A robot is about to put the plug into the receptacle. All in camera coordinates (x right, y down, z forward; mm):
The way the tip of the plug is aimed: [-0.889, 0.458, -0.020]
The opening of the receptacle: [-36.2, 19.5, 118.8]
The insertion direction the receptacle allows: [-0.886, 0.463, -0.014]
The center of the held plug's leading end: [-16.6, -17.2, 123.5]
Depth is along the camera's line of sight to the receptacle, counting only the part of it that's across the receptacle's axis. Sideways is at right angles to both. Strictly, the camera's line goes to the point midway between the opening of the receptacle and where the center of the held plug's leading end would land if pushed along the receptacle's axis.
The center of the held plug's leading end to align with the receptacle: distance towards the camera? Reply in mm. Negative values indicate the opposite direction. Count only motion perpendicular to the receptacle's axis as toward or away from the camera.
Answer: 6.4
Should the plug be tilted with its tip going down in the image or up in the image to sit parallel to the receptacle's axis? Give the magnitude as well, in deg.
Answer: 0°
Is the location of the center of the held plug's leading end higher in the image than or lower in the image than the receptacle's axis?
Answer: Higher
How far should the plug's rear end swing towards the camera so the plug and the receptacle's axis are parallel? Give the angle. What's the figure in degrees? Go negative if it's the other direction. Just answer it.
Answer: 0
